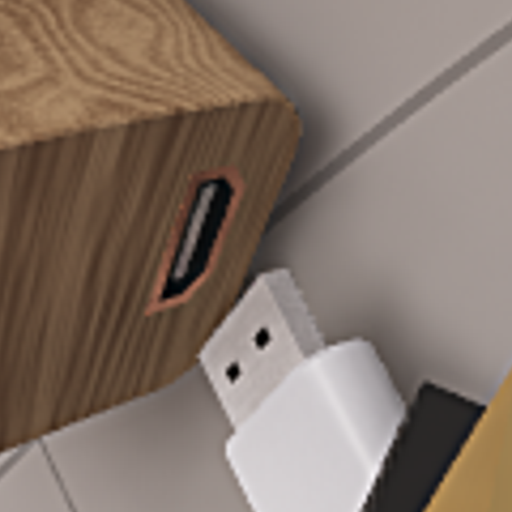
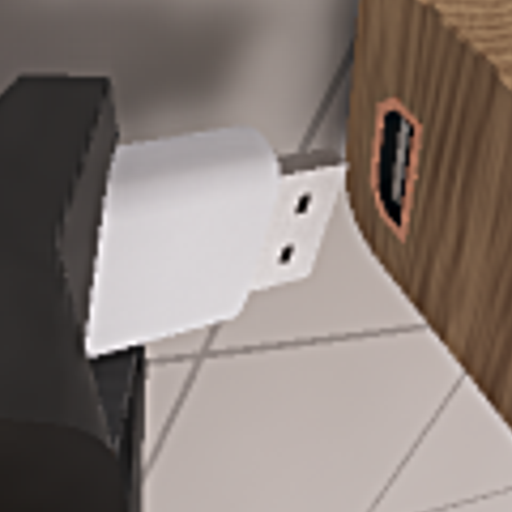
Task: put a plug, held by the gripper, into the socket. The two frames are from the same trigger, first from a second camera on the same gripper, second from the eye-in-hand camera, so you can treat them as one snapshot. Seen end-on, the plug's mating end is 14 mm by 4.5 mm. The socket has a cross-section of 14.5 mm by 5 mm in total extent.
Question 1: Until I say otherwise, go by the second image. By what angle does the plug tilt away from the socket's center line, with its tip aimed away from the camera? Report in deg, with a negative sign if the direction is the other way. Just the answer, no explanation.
15

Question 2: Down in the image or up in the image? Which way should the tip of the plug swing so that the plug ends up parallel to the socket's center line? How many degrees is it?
up, 7°

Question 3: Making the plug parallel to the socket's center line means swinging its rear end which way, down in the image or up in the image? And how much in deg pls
down, 7°

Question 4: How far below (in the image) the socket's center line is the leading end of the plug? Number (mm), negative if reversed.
1.1

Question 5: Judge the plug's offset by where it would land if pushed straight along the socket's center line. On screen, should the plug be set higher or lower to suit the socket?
higher

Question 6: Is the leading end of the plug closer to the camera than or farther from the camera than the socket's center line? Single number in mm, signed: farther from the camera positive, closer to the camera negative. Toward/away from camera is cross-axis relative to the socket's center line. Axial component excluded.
-0.9

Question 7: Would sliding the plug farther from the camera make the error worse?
No
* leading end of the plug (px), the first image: [247, 309]
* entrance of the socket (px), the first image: [198, 238]
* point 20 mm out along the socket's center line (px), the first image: [328, 380]
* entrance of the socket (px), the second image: [393, 165]
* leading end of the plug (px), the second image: [316, 207]
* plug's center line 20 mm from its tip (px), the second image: [138, 247]
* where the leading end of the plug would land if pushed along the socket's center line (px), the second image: [401, 174]
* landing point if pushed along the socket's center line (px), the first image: [186, 241]

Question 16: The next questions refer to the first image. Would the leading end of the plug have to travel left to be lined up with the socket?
no

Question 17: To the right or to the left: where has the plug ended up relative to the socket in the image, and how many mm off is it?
To the left, 1.0 mm
